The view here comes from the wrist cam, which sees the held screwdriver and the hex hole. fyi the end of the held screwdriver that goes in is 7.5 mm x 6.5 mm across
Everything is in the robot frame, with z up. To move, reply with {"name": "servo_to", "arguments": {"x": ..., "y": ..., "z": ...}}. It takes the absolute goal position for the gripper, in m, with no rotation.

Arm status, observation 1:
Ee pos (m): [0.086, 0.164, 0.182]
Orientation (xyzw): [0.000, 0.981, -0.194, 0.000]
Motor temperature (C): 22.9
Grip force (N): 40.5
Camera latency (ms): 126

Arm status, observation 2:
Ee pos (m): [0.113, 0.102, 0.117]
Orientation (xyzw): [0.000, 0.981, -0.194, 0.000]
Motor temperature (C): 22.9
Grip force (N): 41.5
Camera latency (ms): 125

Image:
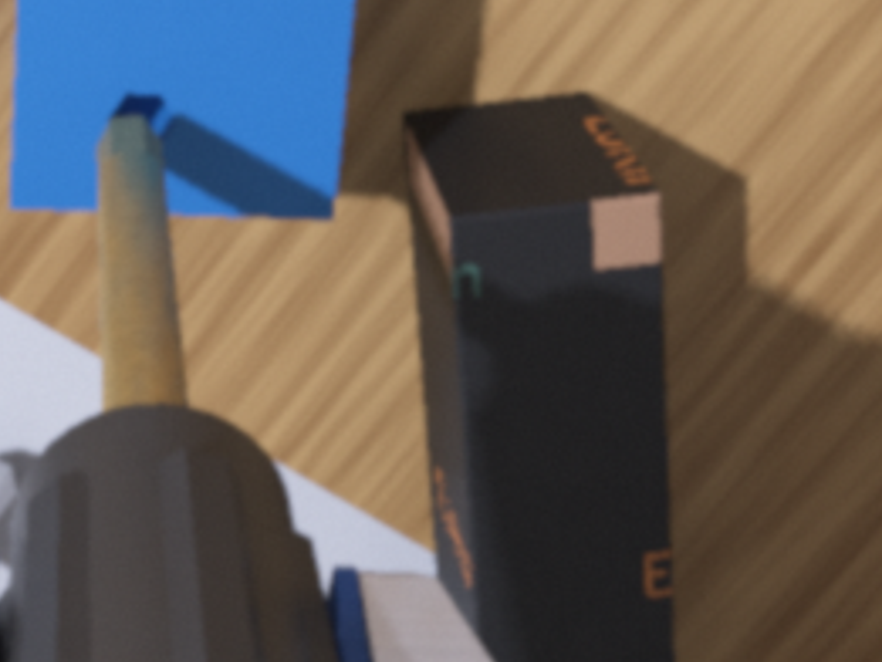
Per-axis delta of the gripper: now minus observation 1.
[0.027, -0.062, -0.065]

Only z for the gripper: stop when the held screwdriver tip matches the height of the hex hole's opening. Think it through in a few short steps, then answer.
Now at [0.113, 0.102, 0.117]
Move by [0.000, 0.000, -0.007]
x: 0.113 + 0.000 = 0.113
y: 0.102 + 0.000 = 0.102
z: 0.117 - 0.007 = 0.110
Answer: {"name": "servo_to", "arguments": {"x": 0.113, "y": 0.102, "z": 0.110}}
